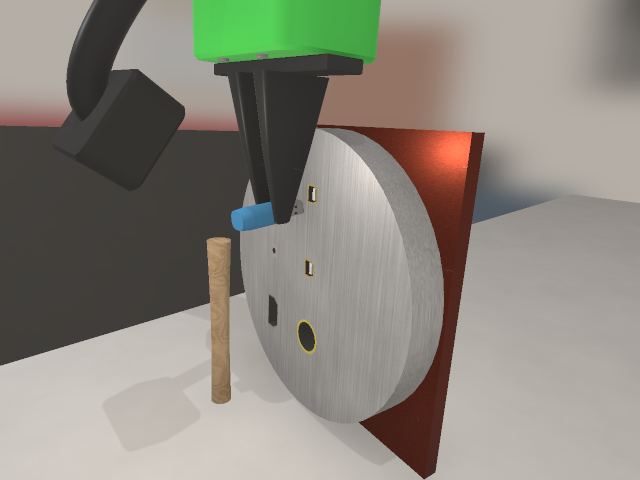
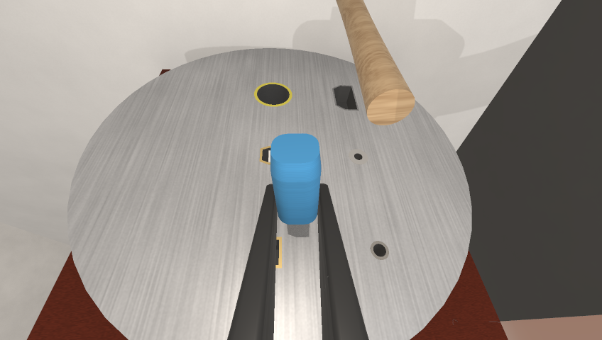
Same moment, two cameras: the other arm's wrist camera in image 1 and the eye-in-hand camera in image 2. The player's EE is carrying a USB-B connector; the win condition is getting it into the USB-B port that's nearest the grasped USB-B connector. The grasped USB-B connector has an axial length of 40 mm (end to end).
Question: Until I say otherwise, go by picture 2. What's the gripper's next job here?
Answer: Tilt the USB-B connector's tail end 6 deg right and 5 deg towards the camera, pivoting on its leading end. Move the USB-B connector 10.0 mm left and 9.3 mm towards the camera. Then guide it straight in.
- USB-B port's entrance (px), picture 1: [312, 194]
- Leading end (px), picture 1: [299, 206]
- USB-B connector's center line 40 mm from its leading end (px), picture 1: [237, 221]
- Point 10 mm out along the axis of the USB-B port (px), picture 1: [296, 195]
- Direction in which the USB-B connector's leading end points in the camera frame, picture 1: [0.76, -0.23, 0.61]
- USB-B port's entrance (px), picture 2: [267, 252]
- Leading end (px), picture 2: [298, 226]
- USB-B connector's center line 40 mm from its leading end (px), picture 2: [295, 147]
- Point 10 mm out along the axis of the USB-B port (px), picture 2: [266, 242]
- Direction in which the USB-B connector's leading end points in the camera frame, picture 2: [0.01, 0.64, 0.77]
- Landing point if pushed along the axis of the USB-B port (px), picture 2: [298, 227]
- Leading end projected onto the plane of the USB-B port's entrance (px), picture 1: [300, 206]
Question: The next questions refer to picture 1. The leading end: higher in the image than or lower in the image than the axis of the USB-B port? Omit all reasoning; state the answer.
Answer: Lower
